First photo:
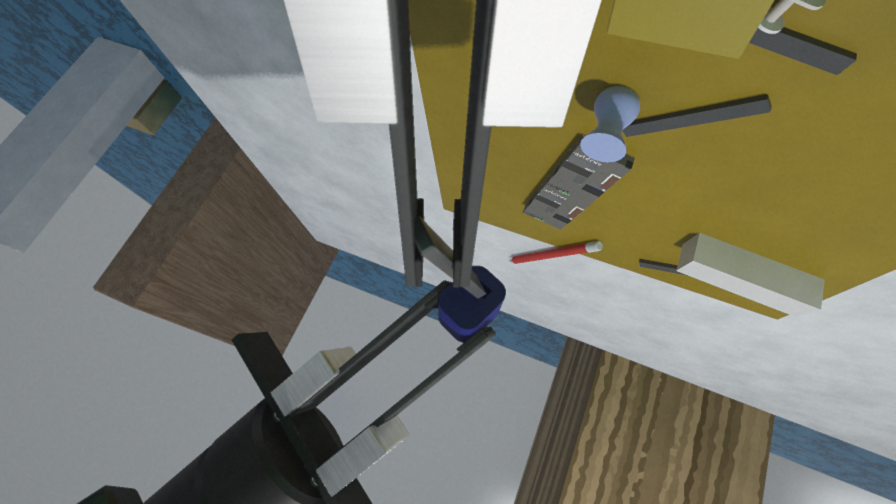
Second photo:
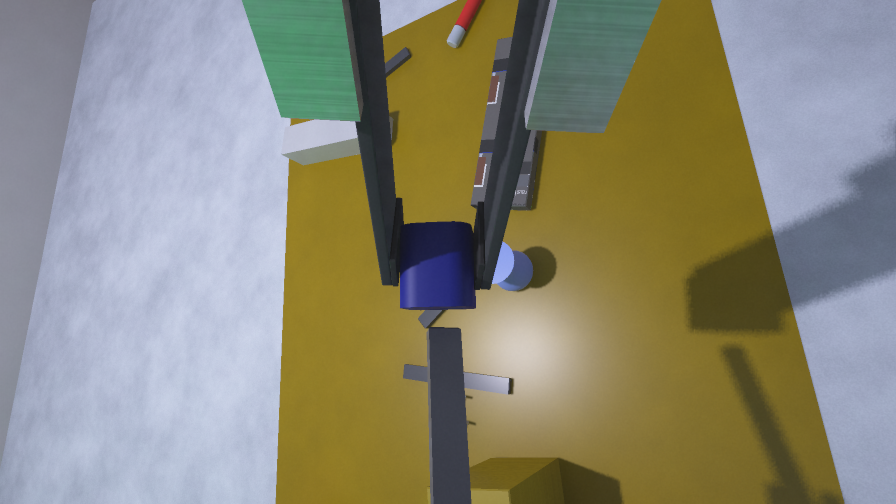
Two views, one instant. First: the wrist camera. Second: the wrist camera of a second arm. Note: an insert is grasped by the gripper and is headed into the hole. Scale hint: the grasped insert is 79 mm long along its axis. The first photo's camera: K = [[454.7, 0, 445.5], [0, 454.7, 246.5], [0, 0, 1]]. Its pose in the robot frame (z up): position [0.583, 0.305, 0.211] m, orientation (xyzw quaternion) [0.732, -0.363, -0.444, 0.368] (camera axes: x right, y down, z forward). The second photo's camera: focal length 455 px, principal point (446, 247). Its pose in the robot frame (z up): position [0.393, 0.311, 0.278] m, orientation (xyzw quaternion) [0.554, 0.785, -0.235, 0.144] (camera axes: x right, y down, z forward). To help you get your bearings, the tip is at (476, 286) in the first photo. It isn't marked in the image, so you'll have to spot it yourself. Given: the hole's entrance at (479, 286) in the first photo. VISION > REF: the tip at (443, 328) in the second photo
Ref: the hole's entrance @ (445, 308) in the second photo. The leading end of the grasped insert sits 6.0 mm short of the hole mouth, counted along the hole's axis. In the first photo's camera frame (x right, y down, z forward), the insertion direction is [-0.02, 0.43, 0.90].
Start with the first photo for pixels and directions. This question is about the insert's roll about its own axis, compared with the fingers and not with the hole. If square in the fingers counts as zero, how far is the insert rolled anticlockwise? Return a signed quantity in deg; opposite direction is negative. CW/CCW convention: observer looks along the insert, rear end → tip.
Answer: 28
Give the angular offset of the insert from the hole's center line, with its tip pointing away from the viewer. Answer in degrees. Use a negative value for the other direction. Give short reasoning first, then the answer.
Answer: Tip at (476, 286)
50 mm back along its center line: (447, 259)
If it were straight, that would be at (490, 231)
The difference has a component of 34.6 px toward the viewer
At about 2.88 px/mm, that's 34.6 / 2.88 = 12.0 mm
Its rear end leans asin(12.0 / 50) = 14° that way, so its tip points away from the viewer
Answer: 14
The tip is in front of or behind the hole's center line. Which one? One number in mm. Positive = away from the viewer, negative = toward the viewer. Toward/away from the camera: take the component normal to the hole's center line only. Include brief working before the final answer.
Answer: The first photo: tip at (476, 286), hole at (479, 286)
The second photo: tip at (443, 328), hole at (445, 308)
Let g be the gap along the axis, d the offset away from the first photo's camera, and s the offset to the right in the first photo
s ≈ -1.0 mm
In the first photo it looks -0.2 mm out along the axis: 0.36 g + 0.93 d + 0.01 s = -0.2
In the second photo it looks 5.9 mm out along the axis: 1.0 g + 0.03 d + 0.02 s = 5.9
Solving: g = 6.0 mm, d = -2.5 mm
Answer: -2.5
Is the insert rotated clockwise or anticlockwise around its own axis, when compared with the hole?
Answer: Clockwise
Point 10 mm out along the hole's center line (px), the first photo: (481, 277)
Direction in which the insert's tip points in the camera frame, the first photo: [0.24, 0.24, 0.94]
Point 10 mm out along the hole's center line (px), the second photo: (446, 342)
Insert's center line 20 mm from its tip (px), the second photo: (446, 397)
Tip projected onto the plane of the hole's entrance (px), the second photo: (443, 308)
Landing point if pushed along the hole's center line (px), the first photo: (475, 291)
